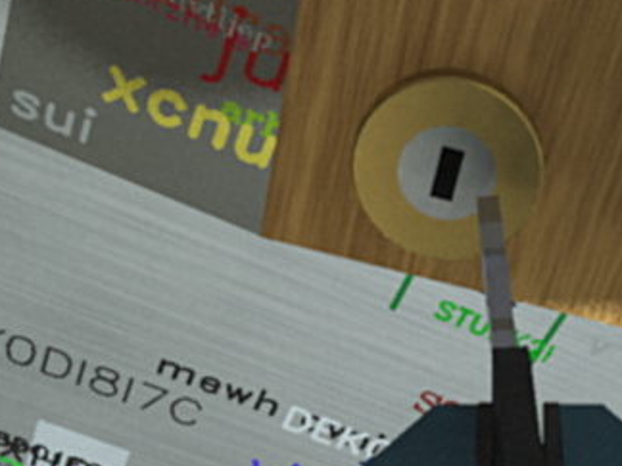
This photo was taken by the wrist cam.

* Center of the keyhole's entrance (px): (447, 174)
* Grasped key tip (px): (488, 201)
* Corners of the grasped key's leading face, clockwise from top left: (477, 196), (498, 195), (498, 207), (477, 208)
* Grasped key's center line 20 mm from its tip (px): (501, 327)
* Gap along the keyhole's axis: 7 mm
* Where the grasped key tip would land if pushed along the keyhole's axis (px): (489, 179)

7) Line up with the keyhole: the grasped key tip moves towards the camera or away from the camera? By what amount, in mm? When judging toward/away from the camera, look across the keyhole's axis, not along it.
0 mm

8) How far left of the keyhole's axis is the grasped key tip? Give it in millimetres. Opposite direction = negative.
-5

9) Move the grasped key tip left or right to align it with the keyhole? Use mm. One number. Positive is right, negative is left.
-5

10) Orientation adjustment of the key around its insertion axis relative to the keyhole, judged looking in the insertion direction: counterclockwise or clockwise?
clockwise

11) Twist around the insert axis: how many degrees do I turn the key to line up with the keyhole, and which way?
16.1°, clockwise

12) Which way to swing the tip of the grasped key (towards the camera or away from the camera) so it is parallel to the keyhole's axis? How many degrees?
20.4° away

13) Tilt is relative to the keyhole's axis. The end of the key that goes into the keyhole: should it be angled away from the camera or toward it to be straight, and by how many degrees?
Away from the camera, 20.4°

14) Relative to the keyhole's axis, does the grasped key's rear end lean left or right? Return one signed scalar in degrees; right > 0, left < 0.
+7.7

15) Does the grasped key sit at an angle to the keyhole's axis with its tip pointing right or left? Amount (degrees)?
7.7° left
